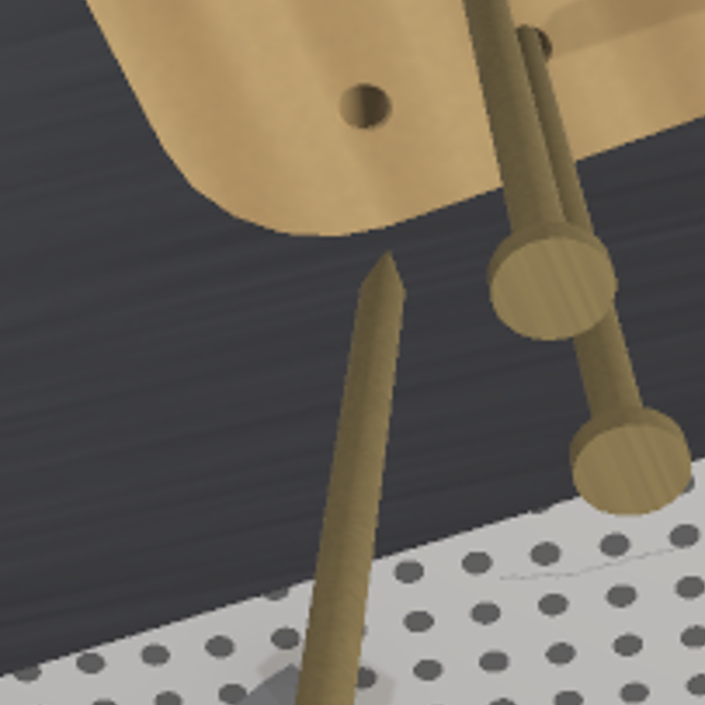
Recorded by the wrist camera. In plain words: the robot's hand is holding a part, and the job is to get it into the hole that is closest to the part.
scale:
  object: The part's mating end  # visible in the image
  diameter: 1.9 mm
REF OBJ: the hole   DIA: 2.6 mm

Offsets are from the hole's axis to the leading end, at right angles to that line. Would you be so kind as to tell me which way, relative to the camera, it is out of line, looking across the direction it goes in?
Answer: Toward the camera
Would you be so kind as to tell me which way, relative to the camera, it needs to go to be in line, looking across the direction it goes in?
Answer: Away from the camera
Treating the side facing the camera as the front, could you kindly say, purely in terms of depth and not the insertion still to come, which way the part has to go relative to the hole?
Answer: Toward the back
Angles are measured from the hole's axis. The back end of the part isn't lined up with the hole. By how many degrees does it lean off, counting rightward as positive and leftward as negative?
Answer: -8°
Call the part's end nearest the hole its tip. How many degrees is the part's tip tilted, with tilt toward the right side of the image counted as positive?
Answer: 8°
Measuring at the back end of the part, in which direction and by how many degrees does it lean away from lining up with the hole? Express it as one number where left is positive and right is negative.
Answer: +8°
